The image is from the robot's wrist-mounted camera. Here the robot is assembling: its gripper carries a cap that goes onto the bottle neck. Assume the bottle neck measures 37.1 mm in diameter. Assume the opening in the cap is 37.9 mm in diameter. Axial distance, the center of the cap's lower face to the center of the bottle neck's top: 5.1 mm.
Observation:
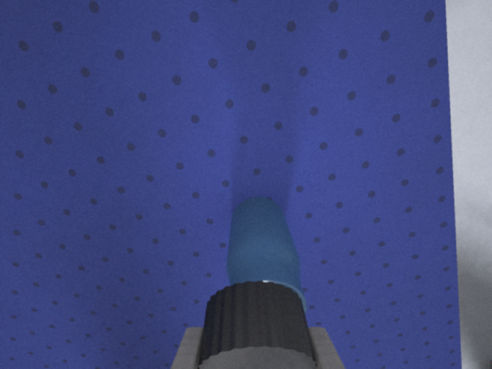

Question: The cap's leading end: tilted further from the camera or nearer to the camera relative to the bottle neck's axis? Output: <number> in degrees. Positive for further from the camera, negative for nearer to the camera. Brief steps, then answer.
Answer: If it were straight, the cap would be seen about 52° from end-on
It's seen about 63° from end-on
Its rear end leans 63 - 52 = 11° further from the camera, so its leading end points nearer to the camera
Answer: -11

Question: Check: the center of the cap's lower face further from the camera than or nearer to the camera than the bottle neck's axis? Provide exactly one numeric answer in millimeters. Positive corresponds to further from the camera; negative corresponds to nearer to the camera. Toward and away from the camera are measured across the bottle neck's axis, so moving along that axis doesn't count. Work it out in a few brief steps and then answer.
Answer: Leading end at [254, 309], bottle neck at [268, 311]
Gap along the axis ≈ 5.1 mm
Pushed straight on, it lands at [253, 298]
Its miss has a component of 13.6 px nearer to the camera
Scale that way ≈ 1.54 px/mm
Offset = 13.6 / 1.54 = 8.8 mm
Answer: -8.8
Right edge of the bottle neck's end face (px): [305, 308]
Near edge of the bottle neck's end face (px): [266, 283]
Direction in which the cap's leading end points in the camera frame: [-0.02, -0.54, 0.84]
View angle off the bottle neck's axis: 53°
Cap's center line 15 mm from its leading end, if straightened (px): [256, 346]
